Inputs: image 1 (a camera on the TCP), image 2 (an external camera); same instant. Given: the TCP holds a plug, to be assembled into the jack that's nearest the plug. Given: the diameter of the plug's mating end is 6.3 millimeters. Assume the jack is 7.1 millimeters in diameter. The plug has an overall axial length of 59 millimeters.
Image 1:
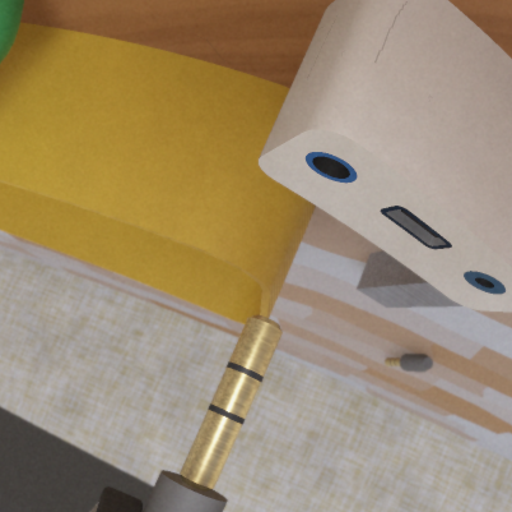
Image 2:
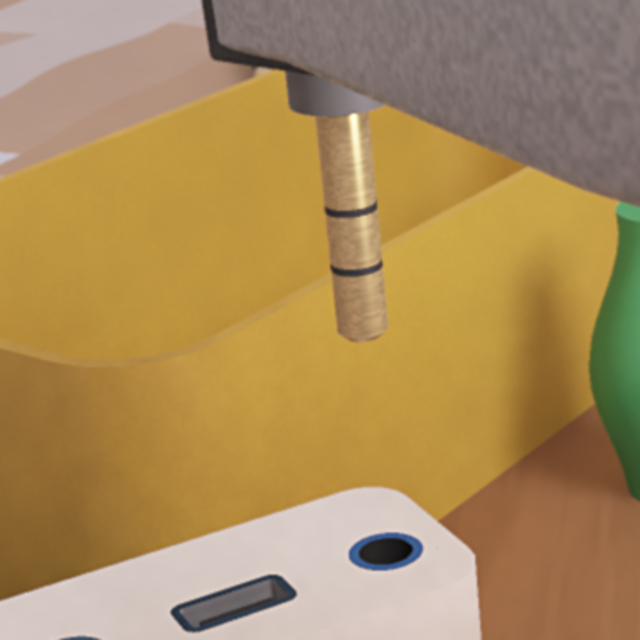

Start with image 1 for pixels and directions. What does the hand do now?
It's lined up and straight, so push it straight in.
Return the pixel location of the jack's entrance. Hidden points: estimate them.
[331, 167]
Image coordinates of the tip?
[267, 320]
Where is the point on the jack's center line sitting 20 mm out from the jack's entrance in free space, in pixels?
[290, 265]
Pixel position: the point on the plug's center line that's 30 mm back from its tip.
[194, 485]
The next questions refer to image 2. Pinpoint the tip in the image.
[363, 335]
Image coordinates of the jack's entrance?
[385, 551]
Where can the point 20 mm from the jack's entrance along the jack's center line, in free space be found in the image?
[372, 411]
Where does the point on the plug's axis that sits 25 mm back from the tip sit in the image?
[344, 141]
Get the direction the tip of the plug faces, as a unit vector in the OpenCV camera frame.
[0.07, 0.93, 0.36]
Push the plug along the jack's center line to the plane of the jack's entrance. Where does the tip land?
[384, 550]
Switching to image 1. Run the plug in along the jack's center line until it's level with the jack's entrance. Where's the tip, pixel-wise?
[330, 168]
